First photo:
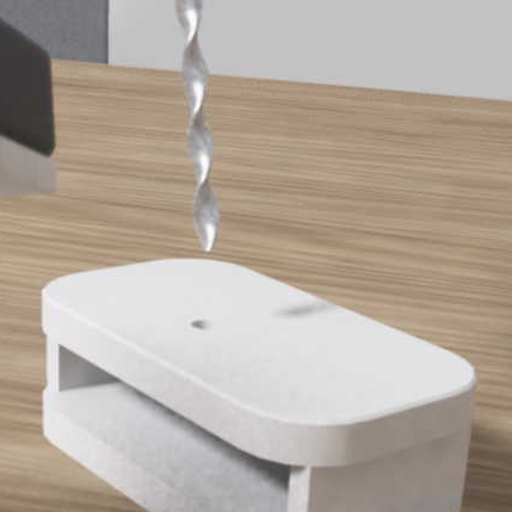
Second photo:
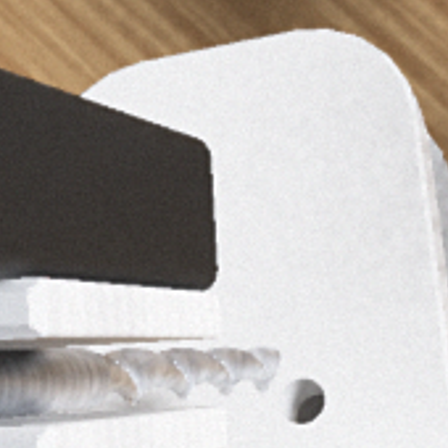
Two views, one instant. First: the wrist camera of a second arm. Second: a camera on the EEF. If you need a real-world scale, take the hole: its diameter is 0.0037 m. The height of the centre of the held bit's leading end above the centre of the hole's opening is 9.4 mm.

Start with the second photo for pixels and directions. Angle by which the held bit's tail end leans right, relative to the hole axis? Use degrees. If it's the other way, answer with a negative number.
-1

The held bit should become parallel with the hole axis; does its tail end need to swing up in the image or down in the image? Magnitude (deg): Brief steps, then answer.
Leading end at (267, 369)
30 mm back along its center line: (102, 378)
If it were straight, that would be at (110, 224)
The difference has a component of 146.8 px down in the image
At about 17.58 px/mm, that's 146.8 / 17.58 = 8.4 mm
Its tail end leans asin(8.4 / 30) = 16° that way, so its leading end points up in the image
Answer: 16° up
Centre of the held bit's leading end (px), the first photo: (208, 250)
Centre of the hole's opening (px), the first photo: (205, 324)
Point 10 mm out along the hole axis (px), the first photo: (209, 245)
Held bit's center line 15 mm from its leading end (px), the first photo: (198, 122)
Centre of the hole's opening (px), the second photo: (302, 401)
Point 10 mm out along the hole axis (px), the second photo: (265, 366)
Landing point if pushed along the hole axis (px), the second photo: (302, 401)
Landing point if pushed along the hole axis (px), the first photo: (205, 324)
